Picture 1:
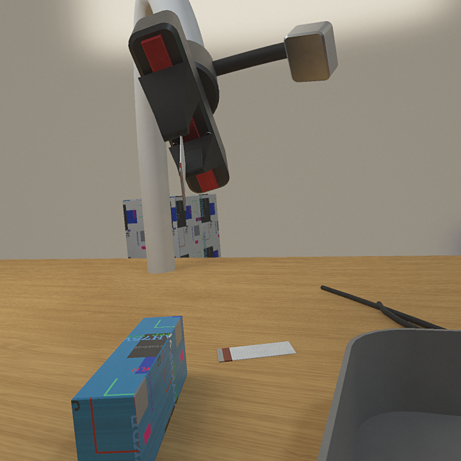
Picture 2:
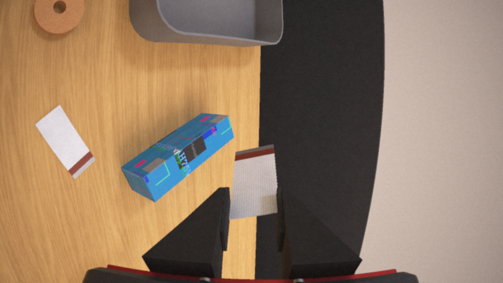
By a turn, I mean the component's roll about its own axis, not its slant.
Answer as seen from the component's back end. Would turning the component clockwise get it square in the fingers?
yes
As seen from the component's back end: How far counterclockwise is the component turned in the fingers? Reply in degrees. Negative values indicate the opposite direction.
15
